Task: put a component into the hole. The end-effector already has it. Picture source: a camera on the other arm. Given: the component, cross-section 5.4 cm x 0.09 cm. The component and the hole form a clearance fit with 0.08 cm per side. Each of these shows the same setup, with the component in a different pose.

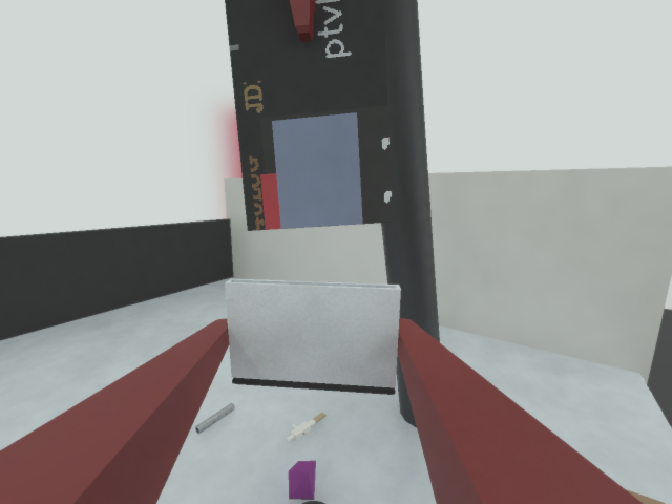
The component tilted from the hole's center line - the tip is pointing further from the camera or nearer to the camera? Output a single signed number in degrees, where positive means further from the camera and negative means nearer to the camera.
-5.5
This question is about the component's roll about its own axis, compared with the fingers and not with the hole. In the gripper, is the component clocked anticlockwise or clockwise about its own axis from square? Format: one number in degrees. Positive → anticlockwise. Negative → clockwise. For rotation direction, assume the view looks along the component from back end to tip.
0.0
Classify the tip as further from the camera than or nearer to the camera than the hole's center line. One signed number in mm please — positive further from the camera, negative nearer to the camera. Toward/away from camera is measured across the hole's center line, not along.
14.7
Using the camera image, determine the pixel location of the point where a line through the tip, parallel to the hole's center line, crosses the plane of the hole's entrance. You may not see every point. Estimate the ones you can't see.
(318, 271)
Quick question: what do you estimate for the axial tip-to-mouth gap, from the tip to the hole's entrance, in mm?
17.2

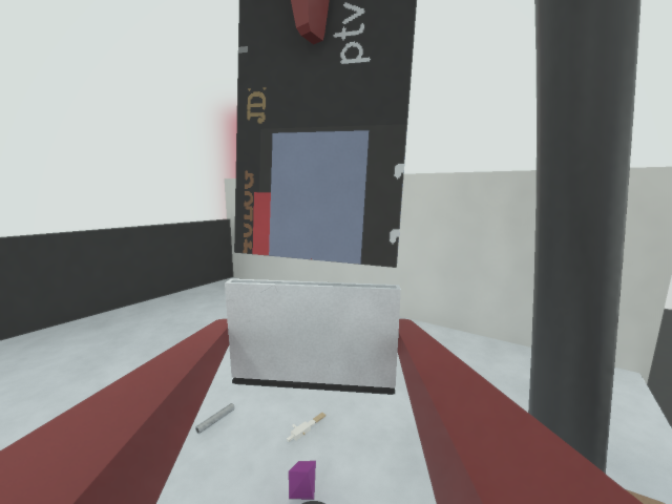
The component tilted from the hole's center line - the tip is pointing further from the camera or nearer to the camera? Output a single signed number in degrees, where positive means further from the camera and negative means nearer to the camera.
-5.9
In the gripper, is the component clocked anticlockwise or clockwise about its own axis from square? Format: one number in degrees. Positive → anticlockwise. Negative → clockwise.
21.8
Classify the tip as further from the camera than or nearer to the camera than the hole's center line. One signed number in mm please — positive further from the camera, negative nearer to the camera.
-4.0
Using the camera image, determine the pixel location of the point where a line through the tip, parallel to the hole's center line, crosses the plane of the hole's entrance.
(309, 287)
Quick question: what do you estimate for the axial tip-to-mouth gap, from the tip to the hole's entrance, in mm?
9.3

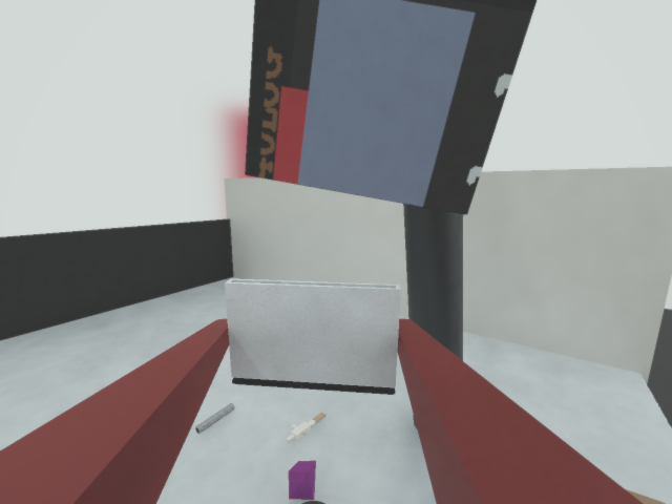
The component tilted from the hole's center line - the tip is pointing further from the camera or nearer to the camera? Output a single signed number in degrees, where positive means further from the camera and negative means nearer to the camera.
8.8
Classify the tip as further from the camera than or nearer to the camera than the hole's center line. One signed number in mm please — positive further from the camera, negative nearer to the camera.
-22.8
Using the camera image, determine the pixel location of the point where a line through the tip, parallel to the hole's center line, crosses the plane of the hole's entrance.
(352, 311)
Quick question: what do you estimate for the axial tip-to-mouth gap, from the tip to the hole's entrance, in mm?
29.9

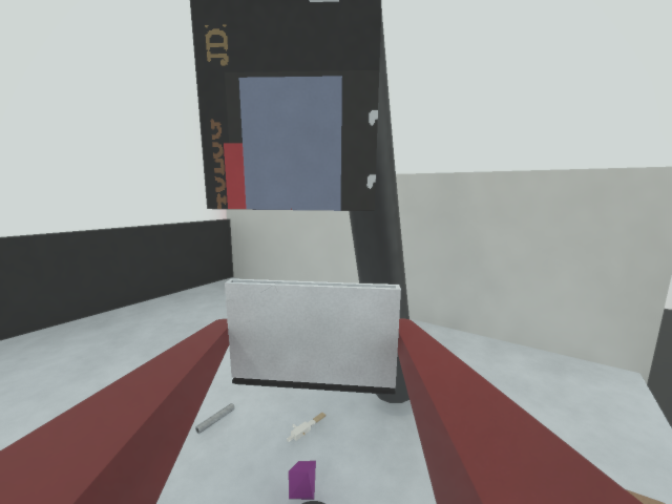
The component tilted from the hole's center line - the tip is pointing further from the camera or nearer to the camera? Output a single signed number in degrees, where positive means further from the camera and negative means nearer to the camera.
0.2
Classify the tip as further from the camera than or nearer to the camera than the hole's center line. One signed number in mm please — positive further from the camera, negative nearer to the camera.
1.9
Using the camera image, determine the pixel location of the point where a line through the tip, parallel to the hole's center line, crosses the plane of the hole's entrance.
(291, 282)
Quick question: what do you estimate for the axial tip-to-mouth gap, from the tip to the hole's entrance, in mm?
24.3

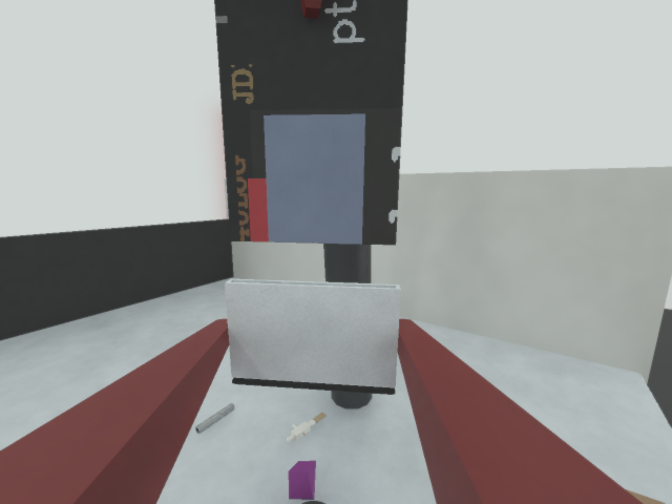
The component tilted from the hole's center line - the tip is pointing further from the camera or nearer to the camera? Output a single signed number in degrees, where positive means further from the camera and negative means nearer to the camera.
-0.1
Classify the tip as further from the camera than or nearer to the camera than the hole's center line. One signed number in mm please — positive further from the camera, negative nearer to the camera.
-0.1
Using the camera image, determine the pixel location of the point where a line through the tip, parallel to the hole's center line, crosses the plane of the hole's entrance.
(311, 283)
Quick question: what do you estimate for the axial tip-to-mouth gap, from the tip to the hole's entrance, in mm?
13.9
